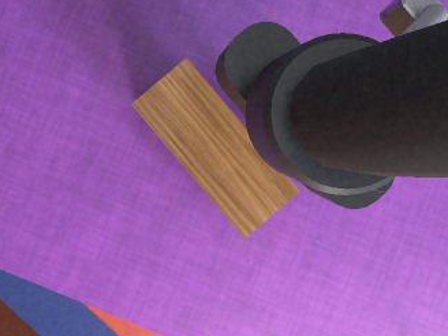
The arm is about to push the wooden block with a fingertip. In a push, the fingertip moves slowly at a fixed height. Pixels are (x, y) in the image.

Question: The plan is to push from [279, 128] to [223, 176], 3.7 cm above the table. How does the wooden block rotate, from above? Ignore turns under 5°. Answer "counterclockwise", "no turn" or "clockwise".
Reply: clockwise
